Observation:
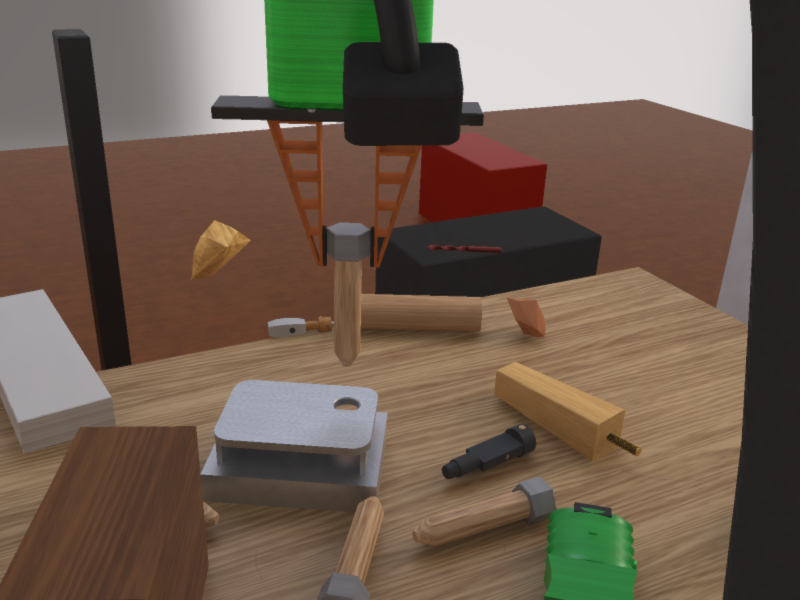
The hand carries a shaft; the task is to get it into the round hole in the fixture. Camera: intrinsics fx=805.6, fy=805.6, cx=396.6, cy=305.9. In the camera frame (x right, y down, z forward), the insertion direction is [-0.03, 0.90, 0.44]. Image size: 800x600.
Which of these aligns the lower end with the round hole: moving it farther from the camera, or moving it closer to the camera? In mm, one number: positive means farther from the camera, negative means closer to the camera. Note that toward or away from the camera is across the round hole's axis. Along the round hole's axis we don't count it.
5
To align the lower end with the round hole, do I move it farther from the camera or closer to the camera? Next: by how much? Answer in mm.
Farther, 5 mm
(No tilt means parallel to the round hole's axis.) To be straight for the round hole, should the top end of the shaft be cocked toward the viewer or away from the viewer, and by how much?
Toward the viewer, 2°
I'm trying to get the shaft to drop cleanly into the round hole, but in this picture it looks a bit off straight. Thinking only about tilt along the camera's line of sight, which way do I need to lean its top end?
Toward the camera
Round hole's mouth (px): (346, 404)
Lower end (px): (346, 364)
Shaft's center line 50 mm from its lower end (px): (347, 281)
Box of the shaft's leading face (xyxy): [341, 361, 352, 366]
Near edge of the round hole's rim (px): (346, 411)
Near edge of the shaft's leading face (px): (346, 366)
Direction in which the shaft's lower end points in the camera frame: [-0.04, 0.91, 0.41]
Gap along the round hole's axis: 30 mm
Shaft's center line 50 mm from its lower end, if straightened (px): (347, 282)
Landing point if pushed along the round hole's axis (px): (346, 408)
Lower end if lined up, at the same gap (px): (347, 360)
